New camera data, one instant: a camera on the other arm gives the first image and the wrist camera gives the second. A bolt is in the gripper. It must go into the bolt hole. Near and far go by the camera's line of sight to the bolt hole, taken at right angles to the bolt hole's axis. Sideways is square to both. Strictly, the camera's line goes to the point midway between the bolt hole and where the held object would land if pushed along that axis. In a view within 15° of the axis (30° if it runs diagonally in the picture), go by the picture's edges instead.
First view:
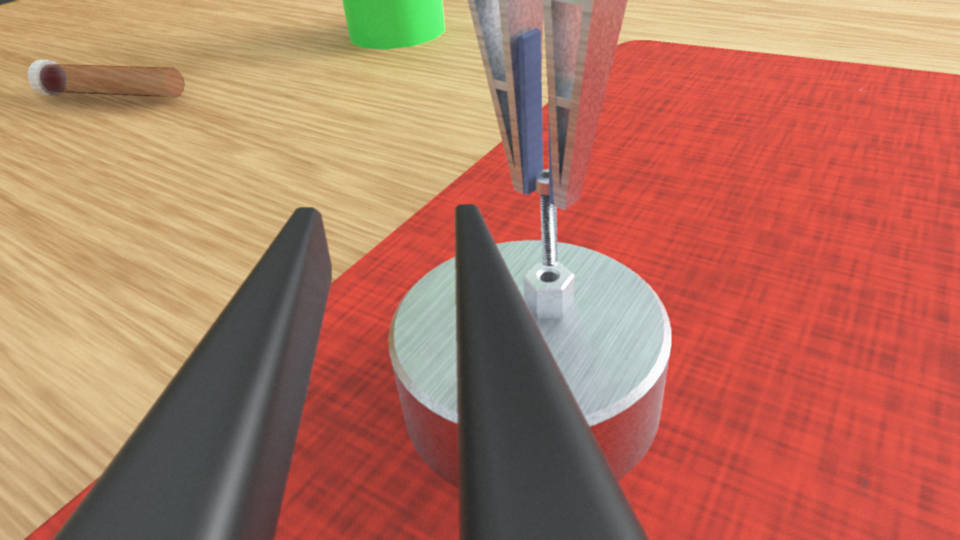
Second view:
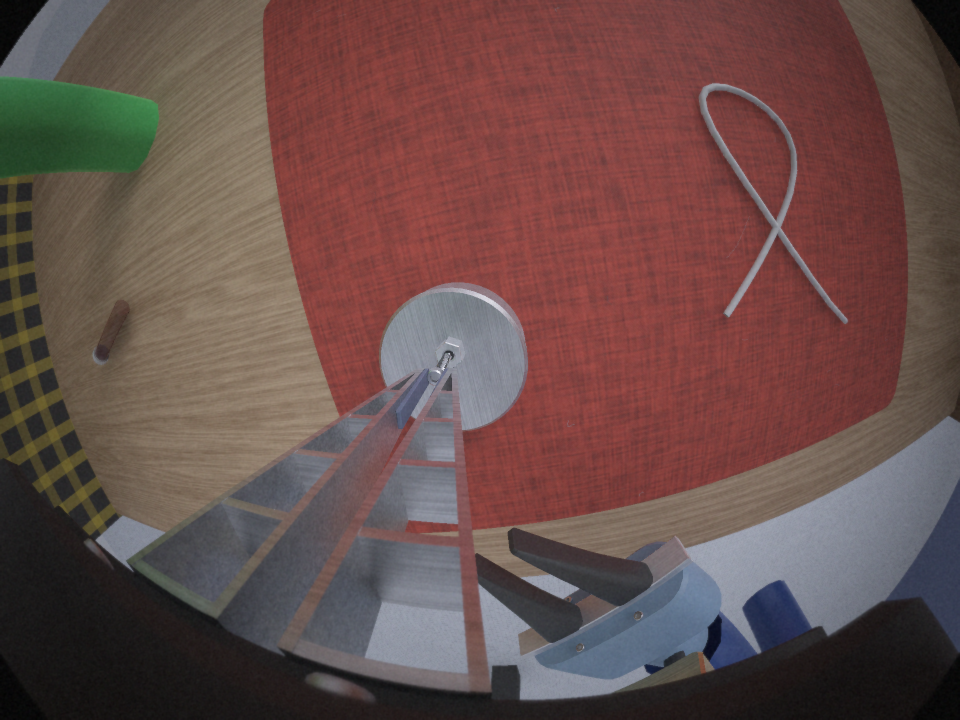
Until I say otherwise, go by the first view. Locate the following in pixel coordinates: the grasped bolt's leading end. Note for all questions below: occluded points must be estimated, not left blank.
(549, 262)
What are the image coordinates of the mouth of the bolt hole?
(548, 275)
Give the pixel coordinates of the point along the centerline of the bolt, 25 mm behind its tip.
(547, 178)
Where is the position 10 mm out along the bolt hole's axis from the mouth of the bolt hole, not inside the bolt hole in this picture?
(548, 244)
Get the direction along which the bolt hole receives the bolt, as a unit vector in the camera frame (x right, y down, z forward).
[0.08, 0.79, 0.61]
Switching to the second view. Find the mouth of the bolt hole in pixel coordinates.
(448, 355)
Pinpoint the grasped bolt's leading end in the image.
(447, 356)
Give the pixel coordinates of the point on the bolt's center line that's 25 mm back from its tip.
(435, 377)
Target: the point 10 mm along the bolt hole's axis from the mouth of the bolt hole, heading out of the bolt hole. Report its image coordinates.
(444, 362)
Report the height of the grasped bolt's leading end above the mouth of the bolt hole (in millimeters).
4 mm
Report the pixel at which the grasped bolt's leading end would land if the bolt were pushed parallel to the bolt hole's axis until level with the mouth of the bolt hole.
(448, 354)
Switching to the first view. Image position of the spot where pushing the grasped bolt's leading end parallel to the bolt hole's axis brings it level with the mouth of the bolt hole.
(550, 273)
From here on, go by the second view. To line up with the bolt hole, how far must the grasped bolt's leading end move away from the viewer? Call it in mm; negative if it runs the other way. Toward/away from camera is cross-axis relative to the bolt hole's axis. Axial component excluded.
1
